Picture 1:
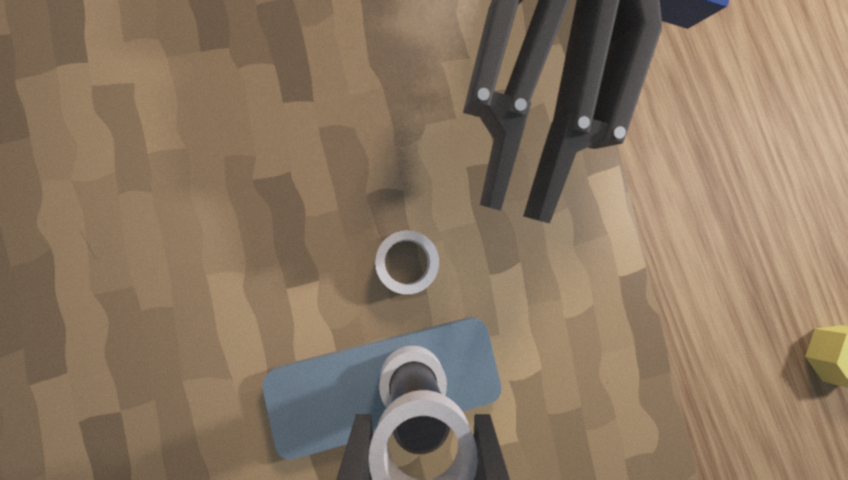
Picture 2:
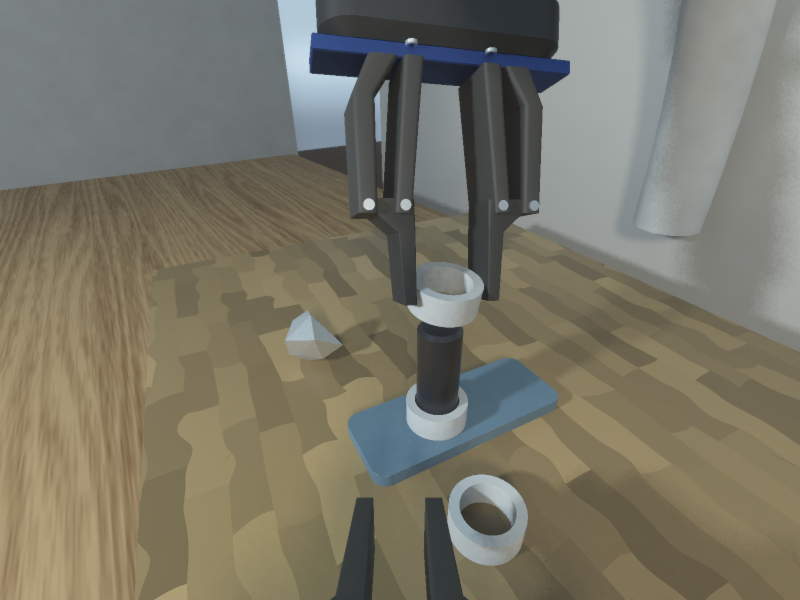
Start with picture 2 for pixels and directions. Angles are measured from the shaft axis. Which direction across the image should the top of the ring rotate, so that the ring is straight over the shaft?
Left

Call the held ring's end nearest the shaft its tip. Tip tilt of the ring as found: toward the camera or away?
As found, the tip is tilted 4° away from the camera.

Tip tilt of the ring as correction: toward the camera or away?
As correction, the tip should be tilted 4° toward the camera.

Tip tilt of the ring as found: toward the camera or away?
As found, the tip is tilted 4° away from the camera.

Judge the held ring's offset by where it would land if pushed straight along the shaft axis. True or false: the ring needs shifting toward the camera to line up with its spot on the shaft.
True

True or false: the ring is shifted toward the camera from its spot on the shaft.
False
